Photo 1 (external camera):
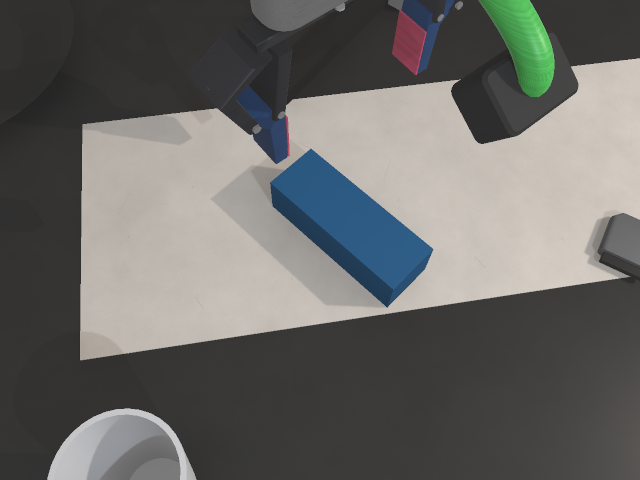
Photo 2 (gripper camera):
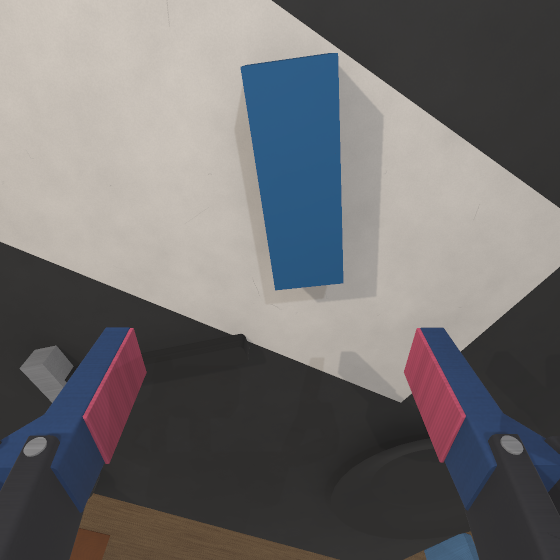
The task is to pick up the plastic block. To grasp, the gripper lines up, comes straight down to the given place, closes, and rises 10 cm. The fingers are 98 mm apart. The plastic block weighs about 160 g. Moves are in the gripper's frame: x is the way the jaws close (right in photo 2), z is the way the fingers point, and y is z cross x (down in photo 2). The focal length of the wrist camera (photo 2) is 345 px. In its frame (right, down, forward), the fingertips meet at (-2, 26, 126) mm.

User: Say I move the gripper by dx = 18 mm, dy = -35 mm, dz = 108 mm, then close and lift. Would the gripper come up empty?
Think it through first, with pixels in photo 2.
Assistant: Open fingertips: (221, 170) and (392, 171)
Their height above the table: 11 mm
Way in: clear.
The fingers overlap it by 24 mm from their tips.
Width at the pads: 44 mm
Once gripped, the pads press on it head-on.
Weight: about 160 g
Center of mass: (298, 183), 5 mm horizontally from the middle of where it's gripped
The pads can hold that.
Answer: No

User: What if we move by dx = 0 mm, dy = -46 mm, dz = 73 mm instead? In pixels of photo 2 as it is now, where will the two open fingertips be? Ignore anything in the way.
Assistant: (171, 167) and (379, 169)

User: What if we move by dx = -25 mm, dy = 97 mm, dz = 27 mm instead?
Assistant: (147, 438) and (316, 438)

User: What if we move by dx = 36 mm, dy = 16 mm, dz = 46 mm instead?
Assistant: (249, 308) and (444, 308)

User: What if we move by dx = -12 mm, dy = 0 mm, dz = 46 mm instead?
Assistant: (146, 281) and (352, 281)
